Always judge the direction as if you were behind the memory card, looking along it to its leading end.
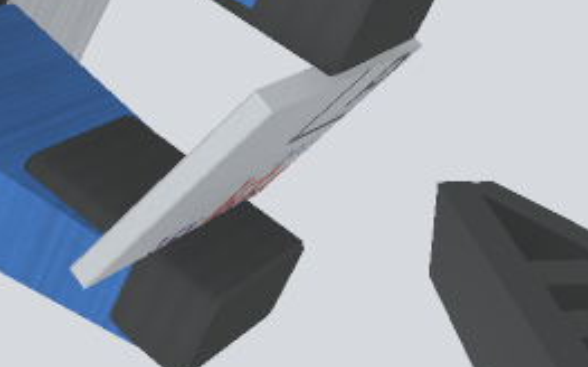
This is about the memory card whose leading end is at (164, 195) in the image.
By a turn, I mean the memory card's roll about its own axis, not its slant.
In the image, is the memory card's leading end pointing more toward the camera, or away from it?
toward

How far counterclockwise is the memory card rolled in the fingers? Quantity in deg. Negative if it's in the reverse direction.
+18.0

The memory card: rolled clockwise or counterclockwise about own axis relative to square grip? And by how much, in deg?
counterclockwise, 18.0°
